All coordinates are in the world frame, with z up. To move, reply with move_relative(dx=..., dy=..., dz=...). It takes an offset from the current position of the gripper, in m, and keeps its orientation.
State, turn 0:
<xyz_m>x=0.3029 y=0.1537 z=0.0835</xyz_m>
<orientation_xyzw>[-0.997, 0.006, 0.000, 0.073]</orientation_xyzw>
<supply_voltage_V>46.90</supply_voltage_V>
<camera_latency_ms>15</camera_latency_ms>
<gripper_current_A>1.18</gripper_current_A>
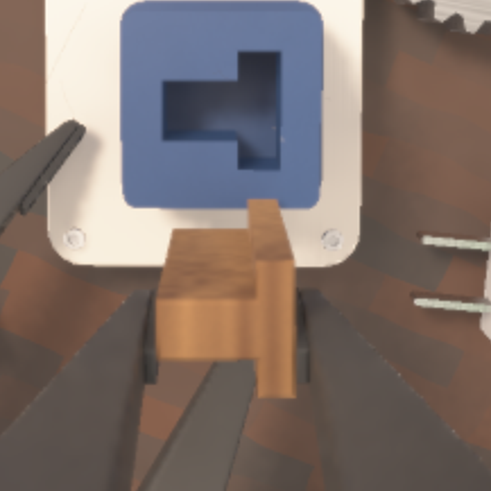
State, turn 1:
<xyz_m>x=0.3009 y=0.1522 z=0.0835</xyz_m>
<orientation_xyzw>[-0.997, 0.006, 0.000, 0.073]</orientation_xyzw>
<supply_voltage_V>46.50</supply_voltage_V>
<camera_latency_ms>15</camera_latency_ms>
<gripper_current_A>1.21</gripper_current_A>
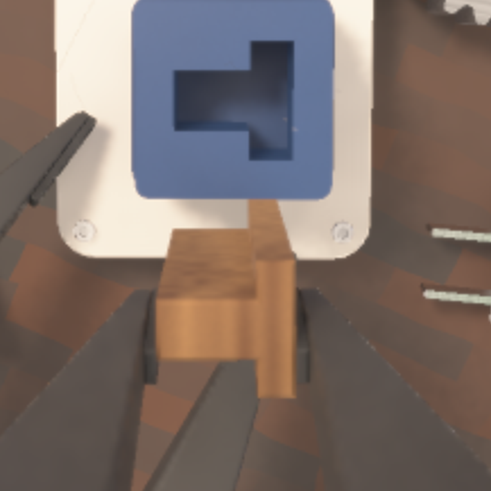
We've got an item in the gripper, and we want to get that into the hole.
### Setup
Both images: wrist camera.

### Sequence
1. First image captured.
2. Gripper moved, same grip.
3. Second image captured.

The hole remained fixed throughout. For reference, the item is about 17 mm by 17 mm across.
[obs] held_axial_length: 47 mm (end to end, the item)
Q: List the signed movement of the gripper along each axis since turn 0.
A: x=-0.0020 y=-0.0015 z=0.0000
